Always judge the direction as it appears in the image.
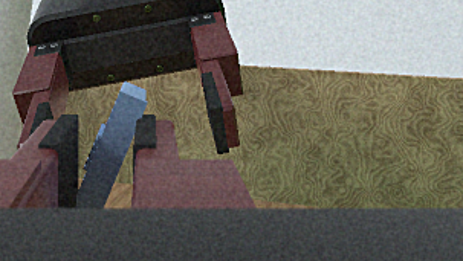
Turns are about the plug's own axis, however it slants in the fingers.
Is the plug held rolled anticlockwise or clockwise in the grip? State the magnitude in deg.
23° clockwise
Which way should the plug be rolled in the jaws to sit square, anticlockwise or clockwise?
Anticlockwise
